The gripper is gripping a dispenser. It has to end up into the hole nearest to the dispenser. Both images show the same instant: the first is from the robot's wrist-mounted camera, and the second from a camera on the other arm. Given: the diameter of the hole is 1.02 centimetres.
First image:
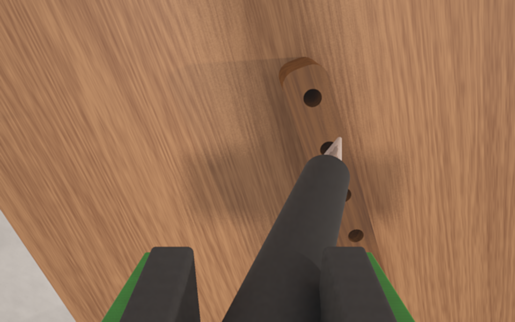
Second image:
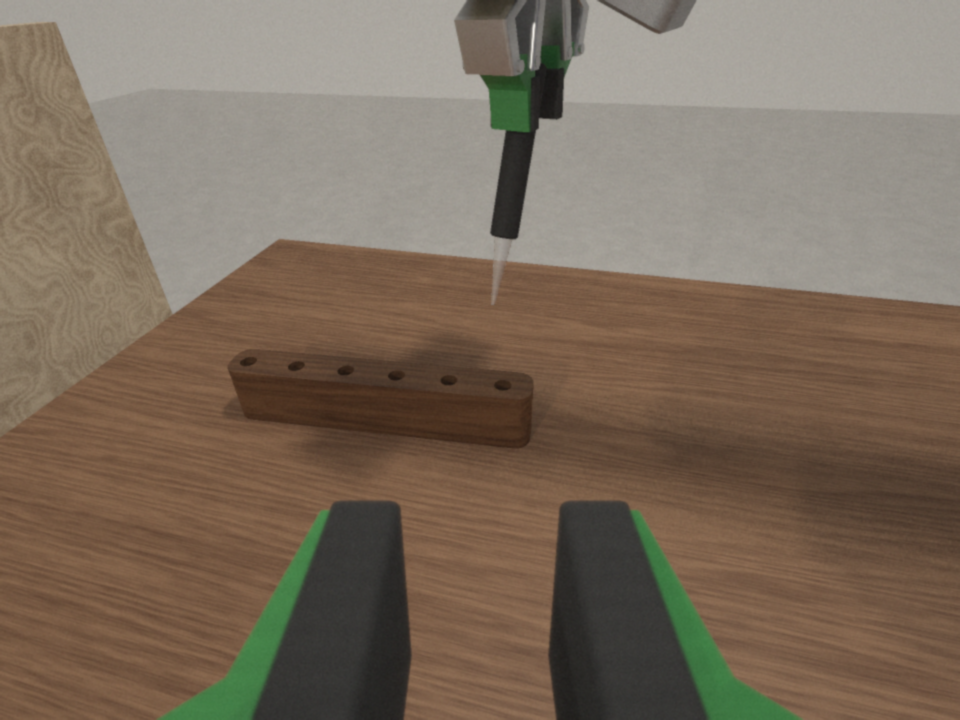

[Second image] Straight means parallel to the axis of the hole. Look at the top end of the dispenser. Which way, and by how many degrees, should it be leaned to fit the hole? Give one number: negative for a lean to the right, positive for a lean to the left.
+9°
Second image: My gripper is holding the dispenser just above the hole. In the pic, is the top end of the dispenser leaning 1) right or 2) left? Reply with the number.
1
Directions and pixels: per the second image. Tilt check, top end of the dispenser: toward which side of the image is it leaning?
Right
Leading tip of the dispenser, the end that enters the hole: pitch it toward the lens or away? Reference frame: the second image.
Away
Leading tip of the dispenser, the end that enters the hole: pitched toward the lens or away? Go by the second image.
Toward the lens
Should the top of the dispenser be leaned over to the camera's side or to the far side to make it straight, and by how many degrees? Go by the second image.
To the camera's side, 17 degrees.
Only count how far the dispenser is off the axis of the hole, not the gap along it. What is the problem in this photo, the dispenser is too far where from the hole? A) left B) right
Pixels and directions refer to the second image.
A
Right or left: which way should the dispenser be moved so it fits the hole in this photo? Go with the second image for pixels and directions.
right
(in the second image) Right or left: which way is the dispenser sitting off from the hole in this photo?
left
